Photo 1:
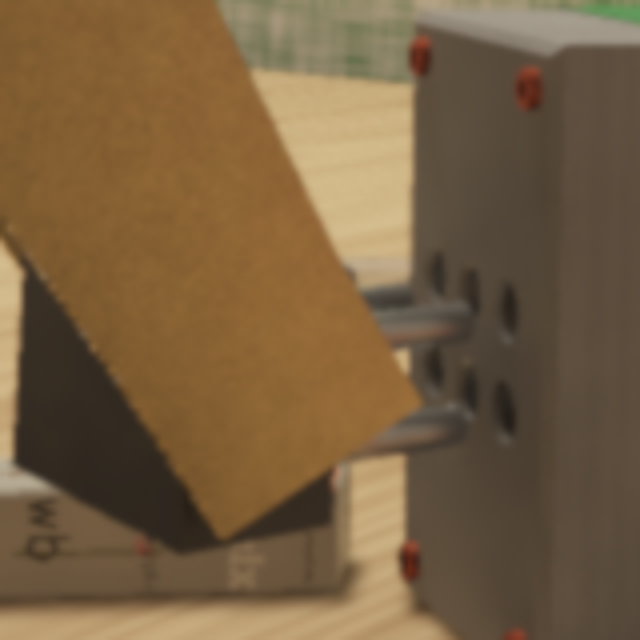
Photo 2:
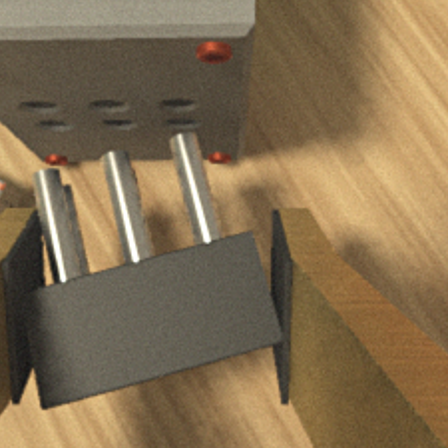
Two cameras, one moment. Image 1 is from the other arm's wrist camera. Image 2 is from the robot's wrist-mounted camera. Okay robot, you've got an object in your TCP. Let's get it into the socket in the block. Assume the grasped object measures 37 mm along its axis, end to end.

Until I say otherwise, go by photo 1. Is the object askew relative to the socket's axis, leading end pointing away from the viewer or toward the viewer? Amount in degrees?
15 degrees away

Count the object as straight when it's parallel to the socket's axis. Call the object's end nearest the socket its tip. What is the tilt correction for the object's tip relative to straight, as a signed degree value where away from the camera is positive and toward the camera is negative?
-15°

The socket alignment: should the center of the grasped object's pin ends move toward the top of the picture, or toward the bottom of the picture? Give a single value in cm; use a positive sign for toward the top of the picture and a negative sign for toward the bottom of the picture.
0.0

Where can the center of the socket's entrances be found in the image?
(468, 340)

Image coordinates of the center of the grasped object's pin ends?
(399, 351)

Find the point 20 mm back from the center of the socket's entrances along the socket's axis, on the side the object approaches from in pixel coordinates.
(300, 357)

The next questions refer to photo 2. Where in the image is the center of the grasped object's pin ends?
(118, 164)

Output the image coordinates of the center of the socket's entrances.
(113, 116)

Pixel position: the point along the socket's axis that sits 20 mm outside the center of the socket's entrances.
(109, 227)

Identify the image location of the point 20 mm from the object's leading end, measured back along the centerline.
(144, 274)

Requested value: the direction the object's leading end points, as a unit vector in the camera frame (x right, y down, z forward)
[-0.26, -0.92, 0.31]

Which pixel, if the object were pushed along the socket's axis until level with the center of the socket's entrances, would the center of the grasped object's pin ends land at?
(119, 116)

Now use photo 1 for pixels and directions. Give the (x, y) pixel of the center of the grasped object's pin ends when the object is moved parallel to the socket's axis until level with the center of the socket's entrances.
(471, 344)

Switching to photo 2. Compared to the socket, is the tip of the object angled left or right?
Left.
